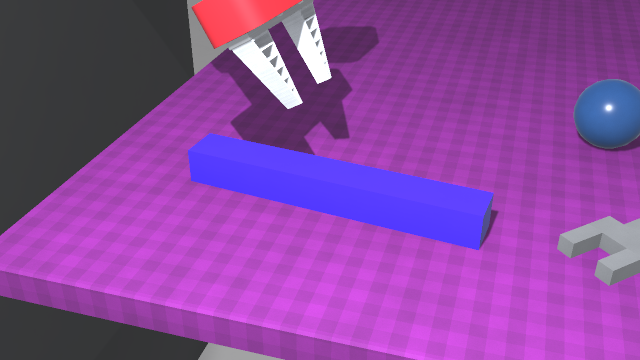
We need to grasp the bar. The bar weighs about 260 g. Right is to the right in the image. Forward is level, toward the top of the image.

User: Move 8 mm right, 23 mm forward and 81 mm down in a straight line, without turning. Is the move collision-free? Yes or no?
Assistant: No
